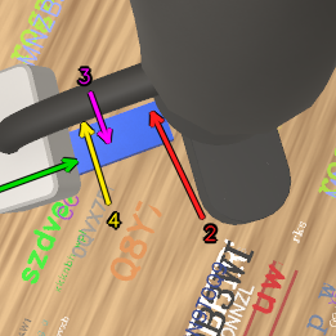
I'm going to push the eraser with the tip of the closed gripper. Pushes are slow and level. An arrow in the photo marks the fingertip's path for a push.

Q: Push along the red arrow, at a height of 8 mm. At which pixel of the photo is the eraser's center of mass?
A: (116, 138)

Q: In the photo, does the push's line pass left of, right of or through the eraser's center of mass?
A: Right of it

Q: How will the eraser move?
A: It slides, and turns counterclockwise by about 40° (seen from above).
